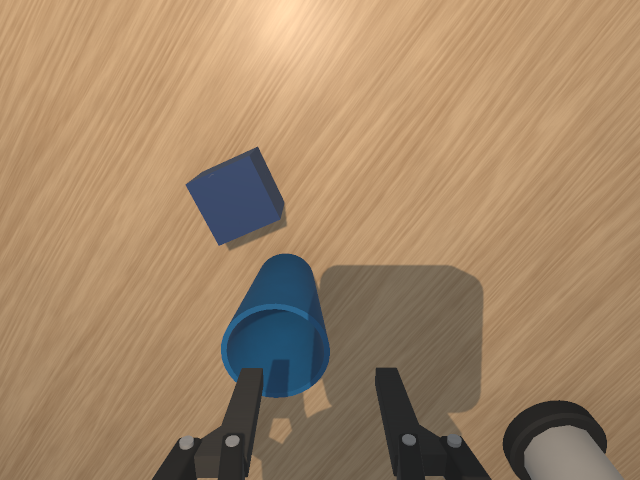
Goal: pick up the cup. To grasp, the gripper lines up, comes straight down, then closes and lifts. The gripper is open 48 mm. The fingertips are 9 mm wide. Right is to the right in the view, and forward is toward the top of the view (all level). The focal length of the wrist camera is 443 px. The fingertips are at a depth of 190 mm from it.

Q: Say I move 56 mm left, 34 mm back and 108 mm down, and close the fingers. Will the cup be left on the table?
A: No

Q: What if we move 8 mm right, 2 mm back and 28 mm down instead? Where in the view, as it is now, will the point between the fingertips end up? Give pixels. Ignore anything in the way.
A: (334, 344)

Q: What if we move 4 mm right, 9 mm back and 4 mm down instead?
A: (328, 387)

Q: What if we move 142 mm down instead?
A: (317, 256)
